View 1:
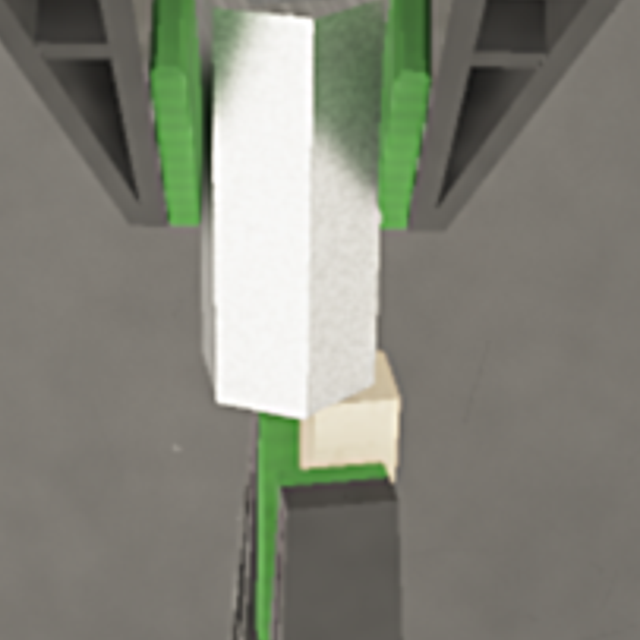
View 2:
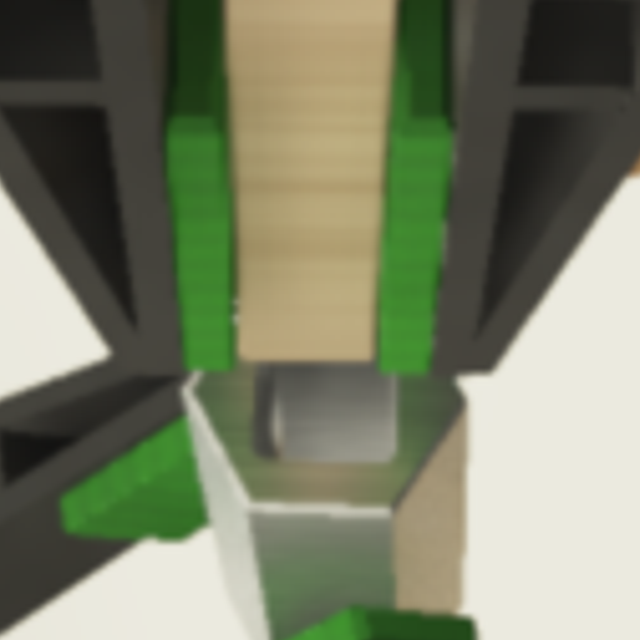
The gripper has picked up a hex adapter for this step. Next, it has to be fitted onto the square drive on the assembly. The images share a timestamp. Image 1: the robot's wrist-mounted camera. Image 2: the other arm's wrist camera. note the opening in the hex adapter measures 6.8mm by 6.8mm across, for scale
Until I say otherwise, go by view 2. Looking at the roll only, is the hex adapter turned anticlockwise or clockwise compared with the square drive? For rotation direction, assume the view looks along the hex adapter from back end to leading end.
anticlockwise
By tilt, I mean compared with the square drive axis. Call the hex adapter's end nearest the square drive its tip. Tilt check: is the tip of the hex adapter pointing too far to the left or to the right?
left
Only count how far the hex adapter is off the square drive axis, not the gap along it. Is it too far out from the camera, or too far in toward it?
Too far in toward the camera, 5 mm.
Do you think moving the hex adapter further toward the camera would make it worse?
Yes
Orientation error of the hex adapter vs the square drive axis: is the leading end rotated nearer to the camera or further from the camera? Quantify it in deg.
further, 0.2°
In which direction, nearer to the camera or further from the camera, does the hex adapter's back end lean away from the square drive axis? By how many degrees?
nearer, 0.2°
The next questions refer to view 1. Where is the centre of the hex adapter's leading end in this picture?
(287, 371)
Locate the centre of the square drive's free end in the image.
(350, 378)
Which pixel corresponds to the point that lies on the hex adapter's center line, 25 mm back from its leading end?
(289, 65)
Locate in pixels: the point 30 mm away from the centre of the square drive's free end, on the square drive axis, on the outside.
(365, 13)
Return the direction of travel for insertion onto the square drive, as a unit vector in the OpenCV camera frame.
[-0.02, 0.86, 0.51]
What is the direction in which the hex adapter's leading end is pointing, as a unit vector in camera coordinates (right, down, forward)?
[-0.01, 0.88, 0.47]
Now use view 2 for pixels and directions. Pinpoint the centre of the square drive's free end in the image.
(307, 298)
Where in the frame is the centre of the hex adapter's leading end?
(325, 393)
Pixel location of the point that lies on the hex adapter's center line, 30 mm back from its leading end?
(344, 593)
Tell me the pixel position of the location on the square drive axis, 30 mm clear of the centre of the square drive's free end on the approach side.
(305, 510)
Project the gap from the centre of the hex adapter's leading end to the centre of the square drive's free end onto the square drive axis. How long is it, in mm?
0 mm
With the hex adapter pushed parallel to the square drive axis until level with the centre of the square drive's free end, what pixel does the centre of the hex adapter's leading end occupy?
(326, 390)
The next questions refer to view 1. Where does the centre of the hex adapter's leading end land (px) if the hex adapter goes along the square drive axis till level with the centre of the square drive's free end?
(287, 376)
